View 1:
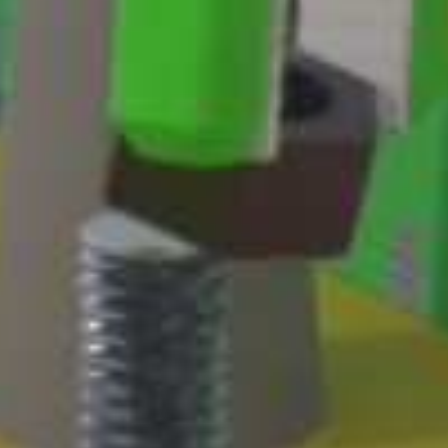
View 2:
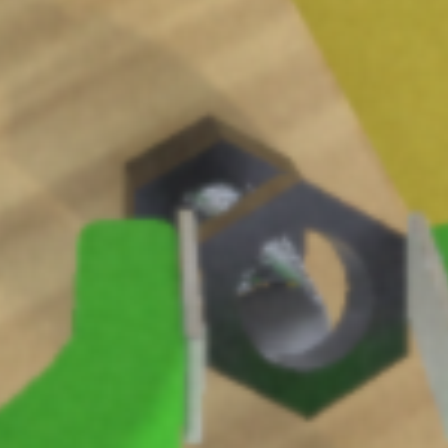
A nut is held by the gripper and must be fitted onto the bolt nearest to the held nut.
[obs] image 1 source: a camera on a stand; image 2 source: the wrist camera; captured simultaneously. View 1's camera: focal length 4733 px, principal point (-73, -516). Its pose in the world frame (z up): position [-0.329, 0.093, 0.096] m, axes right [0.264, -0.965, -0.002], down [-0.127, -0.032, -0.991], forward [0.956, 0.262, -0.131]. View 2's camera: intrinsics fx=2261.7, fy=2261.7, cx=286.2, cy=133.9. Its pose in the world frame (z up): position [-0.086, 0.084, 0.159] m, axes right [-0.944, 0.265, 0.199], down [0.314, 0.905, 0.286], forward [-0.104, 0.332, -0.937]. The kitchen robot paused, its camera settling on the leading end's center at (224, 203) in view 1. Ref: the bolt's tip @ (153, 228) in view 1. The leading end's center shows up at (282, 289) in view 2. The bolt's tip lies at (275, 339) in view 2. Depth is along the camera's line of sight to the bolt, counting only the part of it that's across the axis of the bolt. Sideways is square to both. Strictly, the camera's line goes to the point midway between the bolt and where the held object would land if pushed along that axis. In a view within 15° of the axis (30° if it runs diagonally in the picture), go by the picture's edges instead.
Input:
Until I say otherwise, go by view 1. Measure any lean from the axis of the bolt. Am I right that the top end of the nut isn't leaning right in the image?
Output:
No
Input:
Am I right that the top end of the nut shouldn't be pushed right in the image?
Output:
Yes
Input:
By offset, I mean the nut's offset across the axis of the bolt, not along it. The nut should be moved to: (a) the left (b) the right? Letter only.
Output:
a
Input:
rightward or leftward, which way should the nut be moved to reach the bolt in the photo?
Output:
leftward
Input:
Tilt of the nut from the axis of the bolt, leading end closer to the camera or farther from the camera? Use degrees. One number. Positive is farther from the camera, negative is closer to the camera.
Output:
+8
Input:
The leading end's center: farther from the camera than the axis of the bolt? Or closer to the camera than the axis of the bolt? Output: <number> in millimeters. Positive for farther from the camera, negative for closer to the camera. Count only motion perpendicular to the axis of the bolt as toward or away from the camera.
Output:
-2
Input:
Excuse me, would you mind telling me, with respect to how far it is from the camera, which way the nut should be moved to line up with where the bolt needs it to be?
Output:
Farther from the camera
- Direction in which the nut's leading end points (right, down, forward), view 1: [-0.20, 0.94, 0.28]
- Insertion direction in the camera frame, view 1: [0.00, 0.99, 0.13]
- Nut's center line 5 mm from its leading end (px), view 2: (299, 297)
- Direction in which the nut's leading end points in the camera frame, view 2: [-0.22, -0.03, 0.98]
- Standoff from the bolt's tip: 2 mm
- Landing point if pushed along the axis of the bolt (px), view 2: (276, 278)
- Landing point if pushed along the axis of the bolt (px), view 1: (224, 240)
